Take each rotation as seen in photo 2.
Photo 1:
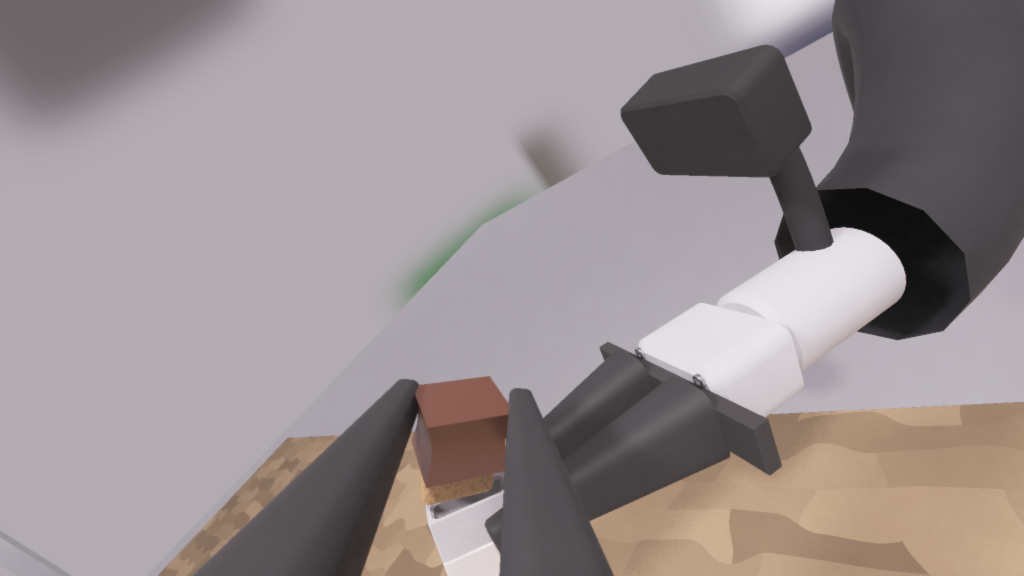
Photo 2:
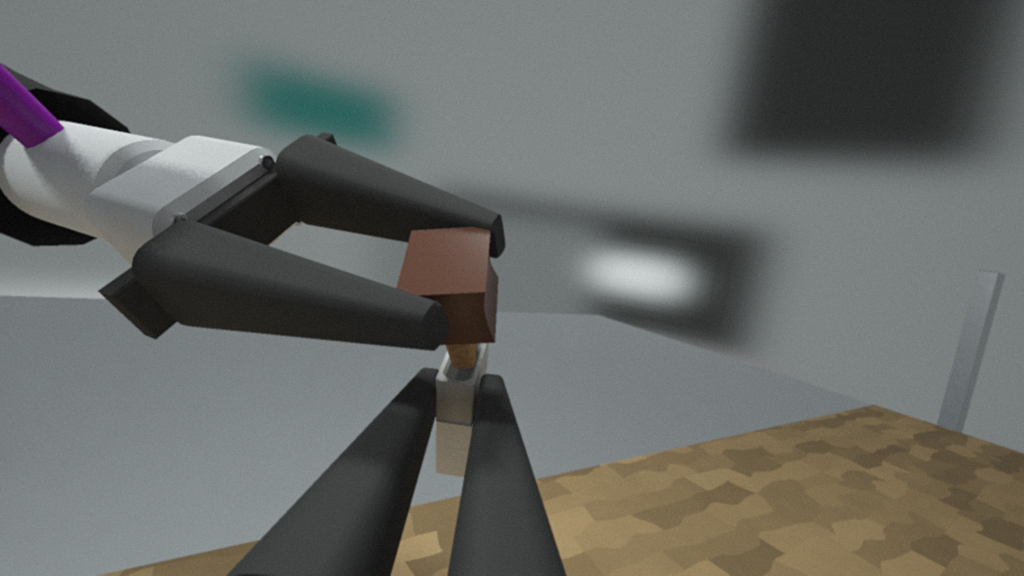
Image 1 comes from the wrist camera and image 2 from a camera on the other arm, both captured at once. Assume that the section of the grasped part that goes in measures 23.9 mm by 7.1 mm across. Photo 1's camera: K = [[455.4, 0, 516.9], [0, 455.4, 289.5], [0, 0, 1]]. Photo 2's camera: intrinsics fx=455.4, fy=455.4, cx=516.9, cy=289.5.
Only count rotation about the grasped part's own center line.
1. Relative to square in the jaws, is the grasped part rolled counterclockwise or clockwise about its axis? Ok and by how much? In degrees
Counterclockwise, 23°

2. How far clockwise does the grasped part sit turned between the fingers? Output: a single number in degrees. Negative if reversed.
-23
